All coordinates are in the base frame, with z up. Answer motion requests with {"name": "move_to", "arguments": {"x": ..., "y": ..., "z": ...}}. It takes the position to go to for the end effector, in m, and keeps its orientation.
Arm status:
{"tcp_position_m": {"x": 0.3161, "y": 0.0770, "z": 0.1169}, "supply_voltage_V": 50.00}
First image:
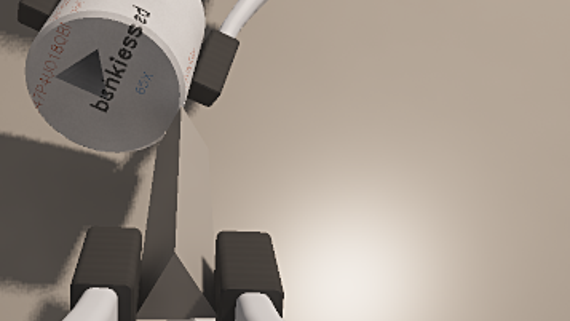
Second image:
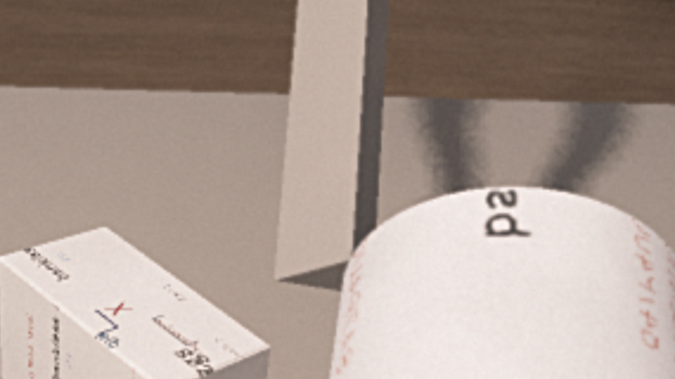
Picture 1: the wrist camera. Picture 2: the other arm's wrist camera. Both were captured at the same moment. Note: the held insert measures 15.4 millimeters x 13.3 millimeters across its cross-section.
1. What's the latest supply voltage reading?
50.00 V
